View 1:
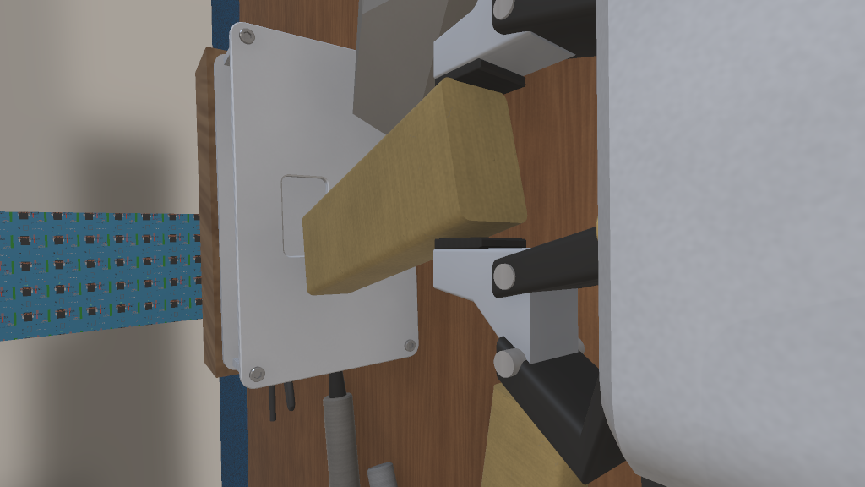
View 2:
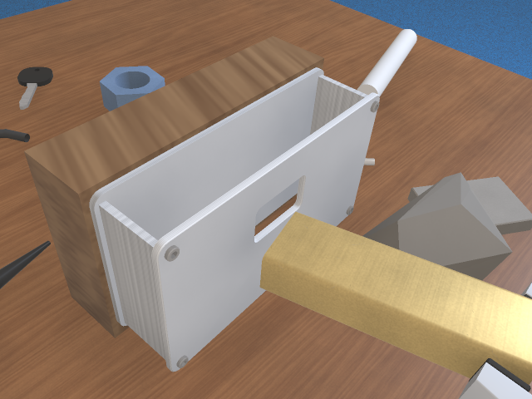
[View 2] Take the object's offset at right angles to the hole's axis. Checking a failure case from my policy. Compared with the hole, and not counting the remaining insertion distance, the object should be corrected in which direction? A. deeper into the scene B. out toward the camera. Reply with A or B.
A
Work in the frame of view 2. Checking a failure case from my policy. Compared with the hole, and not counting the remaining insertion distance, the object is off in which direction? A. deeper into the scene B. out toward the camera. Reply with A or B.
B
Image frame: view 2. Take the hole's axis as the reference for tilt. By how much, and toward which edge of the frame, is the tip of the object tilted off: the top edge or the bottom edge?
11° toward the bottom edge
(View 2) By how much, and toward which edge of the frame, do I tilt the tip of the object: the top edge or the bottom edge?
11° toward the top edge
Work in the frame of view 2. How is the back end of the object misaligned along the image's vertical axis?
Tilted up
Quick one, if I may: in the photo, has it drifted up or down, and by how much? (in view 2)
Down, 14.2 mm
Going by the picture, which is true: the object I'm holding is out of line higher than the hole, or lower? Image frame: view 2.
lower
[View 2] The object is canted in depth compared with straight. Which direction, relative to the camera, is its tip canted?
Toward the camera
